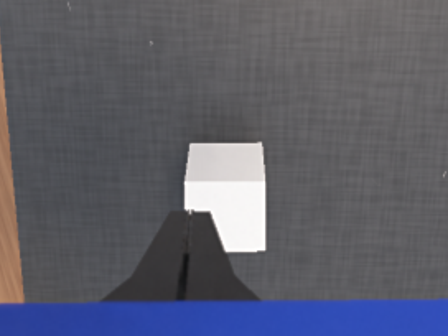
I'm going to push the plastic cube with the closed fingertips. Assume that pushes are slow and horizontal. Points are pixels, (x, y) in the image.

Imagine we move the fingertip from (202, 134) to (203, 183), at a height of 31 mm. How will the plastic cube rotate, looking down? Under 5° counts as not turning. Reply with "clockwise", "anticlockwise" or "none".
anticlockwise
